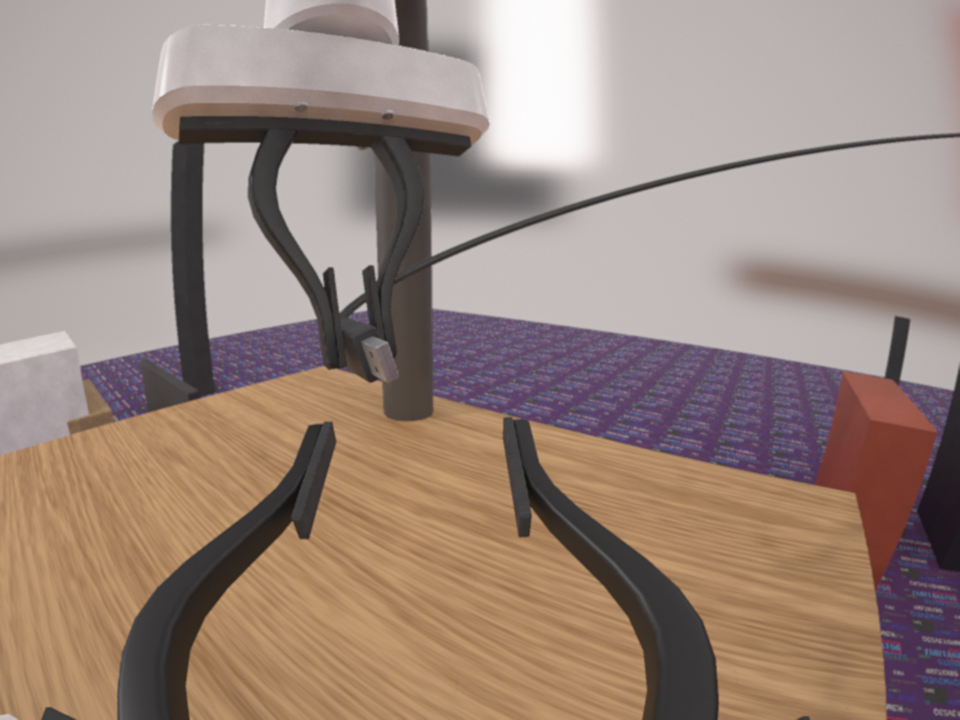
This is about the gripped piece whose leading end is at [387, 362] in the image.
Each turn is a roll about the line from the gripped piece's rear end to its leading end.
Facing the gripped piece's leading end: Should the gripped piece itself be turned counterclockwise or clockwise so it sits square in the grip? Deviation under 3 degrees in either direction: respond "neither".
clockwise

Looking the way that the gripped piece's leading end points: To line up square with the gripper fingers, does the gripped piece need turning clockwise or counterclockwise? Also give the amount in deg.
counterclockwise, 17 degrees

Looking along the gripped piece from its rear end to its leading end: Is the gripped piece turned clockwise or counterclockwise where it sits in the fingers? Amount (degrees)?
clockwise, 17 degrees
